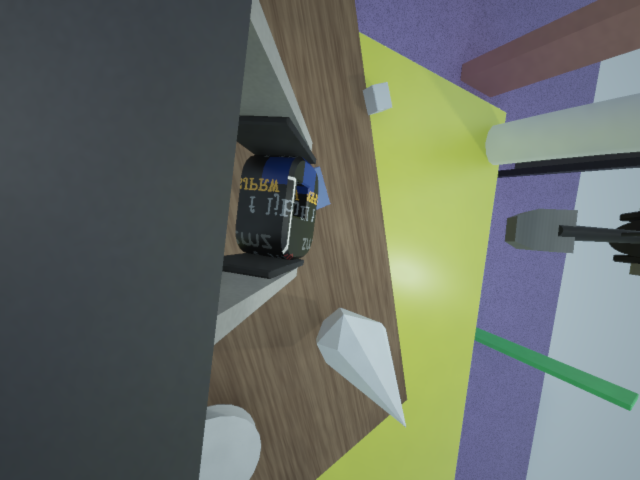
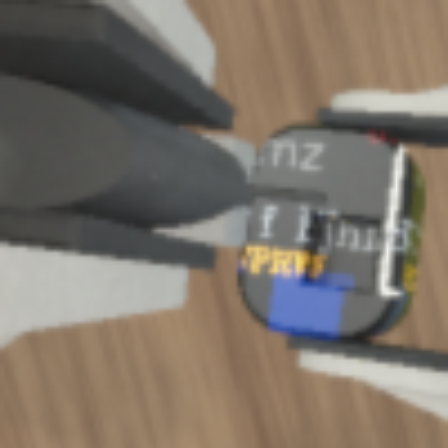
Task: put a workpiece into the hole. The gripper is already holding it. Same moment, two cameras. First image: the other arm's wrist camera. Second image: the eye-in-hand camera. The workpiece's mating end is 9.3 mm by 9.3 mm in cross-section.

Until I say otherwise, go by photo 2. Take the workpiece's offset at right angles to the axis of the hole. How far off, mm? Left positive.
1.4 mm
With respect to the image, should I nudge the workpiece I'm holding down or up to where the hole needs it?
down
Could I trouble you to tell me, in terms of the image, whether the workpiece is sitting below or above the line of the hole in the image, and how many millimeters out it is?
Above, 2.5 mm
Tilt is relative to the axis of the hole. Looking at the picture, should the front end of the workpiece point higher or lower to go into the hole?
lower
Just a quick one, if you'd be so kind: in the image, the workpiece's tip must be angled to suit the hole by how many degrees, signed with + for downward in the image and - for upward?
+2°
